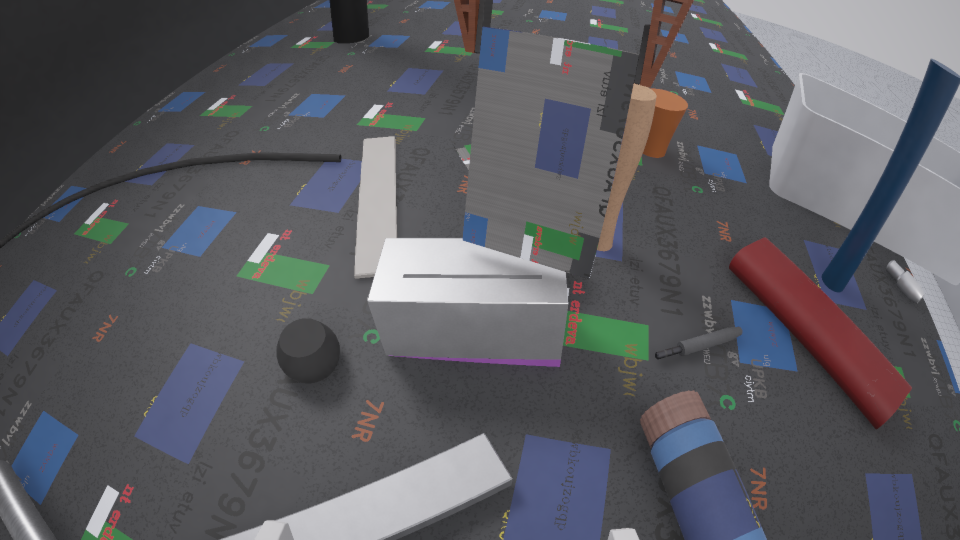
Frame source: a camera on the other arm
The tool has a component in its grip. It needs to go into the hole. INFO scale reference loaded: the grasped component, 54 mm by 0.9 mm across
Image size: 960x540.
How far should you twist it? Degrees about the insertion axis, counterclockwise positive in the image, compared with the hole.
+20
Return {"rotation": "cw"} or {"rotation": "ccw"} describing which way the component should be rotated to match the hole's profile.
{"rotation": "ccw"}
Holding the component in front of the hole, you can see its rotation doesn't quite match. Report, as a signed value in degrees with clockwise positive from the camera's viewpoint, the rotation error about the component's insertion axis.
+20 degrees
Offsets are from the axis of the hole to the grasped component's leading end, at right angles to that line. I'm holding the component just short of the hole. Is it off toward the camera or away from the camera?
It's off away from the camera.
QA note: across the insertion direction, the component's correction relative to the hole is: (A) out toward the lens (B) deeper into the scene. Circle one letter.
A
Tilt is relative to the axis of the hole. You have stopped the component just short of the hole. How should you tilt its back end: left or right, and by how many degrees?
Left, 8°
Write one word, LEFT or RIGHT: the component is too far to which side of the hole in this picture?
RIGHT
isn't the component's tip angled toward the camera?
yes
